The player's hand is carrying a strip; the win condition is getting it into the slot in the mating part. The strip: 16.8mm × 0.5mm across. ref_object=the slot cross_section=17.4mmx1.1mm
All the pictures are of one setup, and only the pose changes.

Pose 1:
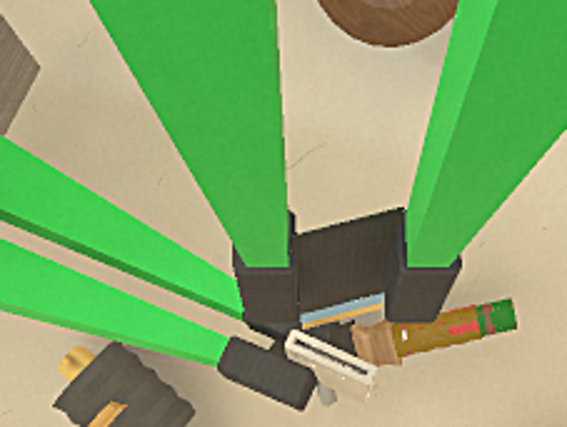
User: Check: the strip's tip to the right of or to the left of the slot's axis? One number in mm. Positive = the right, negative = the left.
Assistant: +2.3
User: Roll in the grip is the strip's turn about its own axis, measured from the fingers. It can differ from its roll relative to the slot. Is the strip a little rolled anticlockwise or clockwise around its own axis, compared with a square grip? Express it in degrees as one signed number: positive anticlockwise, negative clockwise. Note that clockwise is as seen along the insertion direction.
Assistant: +14.6
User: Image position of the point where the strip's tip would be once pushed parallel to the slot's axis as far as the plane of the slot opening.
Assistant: [341, 333]

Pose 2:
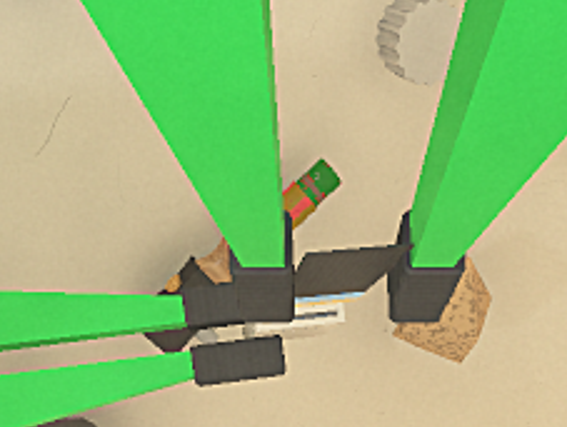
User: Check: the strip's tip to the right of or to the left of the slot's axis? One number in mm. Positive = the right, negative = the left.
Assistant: -0.2
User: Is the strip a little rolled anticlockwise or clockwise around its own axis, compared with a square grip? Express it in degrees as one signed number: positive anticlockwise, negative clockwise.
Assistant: +7.0
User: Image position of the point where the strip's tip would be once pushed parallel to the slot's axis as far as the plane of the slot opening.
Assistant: [299, 317]

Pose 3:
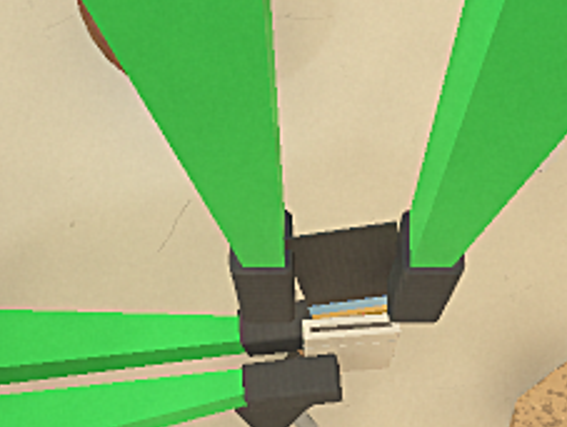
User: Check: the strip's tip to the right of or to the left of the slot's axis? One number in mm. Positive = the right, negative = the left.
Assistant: +0.1
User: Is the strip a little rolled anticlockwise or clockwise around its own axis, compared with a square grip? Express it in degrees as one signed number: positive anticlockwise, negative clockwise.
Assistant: +6.5
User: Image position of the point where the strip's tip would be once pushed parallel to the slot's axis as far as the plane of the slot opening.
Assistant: [351, 326]
